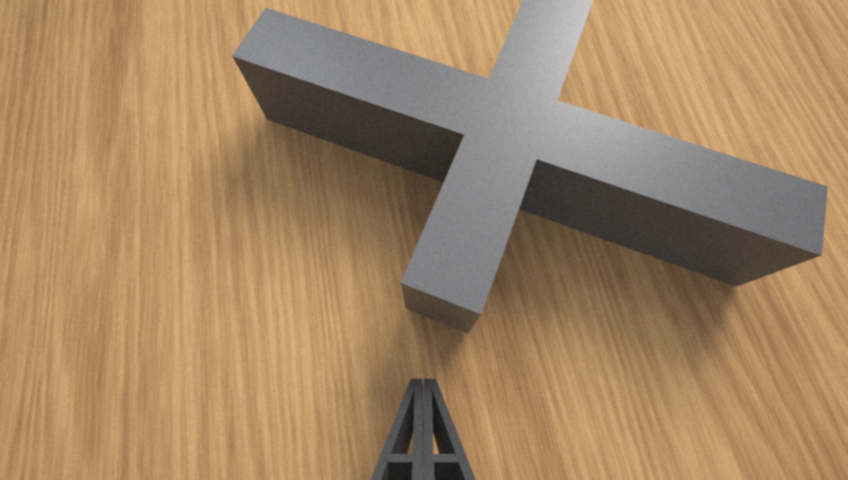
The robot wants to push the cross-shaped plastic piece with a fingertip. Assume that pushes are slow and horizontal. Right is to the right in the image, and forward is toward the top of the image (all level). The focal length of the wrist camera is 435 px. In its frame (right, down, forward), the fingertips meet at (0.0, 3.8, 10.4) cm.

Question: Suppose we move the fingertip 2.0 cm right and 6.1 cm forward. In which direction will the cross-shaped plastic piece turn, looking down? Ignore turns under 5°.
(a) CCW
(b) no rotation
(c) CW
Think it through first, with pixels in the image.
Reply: The push goes from (423, 397) to (492, 172).
In the image, it goes mostly up.
The center of mass is at (502, 147). Projected to the push's height, it's at (497, 164).
The push's line passes through the center of mass.
Pushing up, through the center of mass, slides it with almost no turn.
Answer: b
